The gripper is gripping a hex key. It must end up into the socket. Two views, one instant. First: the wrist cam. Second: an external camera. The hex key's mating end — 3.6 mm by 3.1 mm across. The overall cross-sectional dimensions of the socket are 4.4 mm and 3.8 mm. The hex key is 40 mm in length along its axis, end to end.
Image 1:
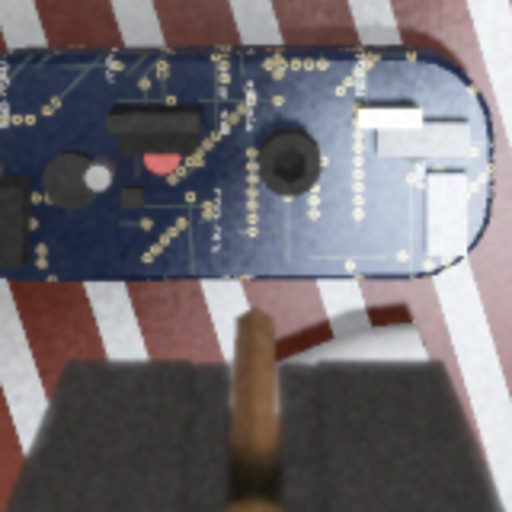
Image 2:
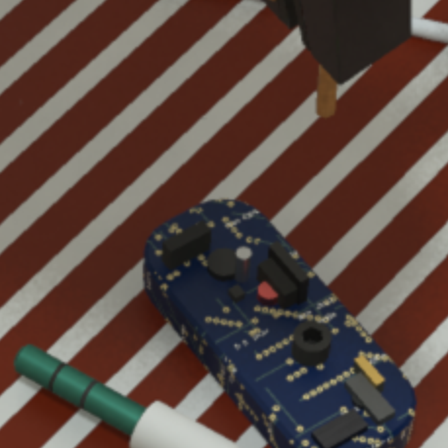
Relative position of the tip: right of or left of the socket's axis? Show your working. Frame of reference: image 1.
Tip at (254, 327), socket at (290, 165)
Gap along the axis ≈ 63.2 mm
Pushed straight in, it lands at (262, 173)
Its miss has a component of 28.1 px left
Scale that way ≈ 8.51 px/mm
Offset = 28.1 / 8.51 = 3.3 mm
Answer: left

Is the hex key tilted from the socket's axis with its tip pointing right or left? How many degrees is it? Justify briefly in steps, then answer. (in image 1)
Tip at (254, 327)
30 mm back along its center line: (254, 482)
If it were straight, that would be at (247, 466)
The difference has a component of 6.7 px right
At about 16.18 px/mm, that's 6.7 / 16.18 = 0.4 mm
Its rear end leans asin(0.4 / 30) = 1° that way, so its tip points left
Answer: left, 1°

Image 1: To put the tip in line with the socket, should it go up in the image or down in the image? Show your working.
Tip at (254, 327), socket at (290, 165)
Gap along the axis ≈ 63.2 mm
Pushed straight in, it lands at (262, 173)
Its miss has a component of 7.9 px down in the image
Scale that way ≈ 8.39 px/mm
Offset = 7.9 / 8.39 = 0.9 mm
Answer: up

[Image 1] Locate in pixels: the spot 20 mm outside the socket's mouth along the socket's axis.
(291, 201)

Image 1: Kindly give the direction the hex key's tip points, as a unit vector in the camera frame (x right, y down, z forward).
[0.00, -0.13, 0.99]

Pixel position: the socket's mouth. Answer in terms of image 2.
(312, 335)

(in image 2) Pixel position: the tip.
(325, 110)

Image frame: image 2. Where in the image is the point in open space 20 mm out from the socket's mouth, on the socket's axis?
(320, 273)

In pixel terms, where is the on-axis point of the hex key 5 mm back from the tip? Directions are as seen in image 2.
(326, 92)

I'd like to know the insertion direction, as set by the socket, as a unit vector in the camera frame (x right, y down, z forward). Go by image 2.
[0.02, 0.50, 0.86]

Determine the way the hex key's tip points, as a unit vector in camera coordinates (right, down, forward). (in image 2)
[0.04, 0.48, 0.88]

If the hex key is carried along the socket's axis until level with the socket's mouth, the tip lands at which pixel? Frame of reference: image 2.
(298, 326)
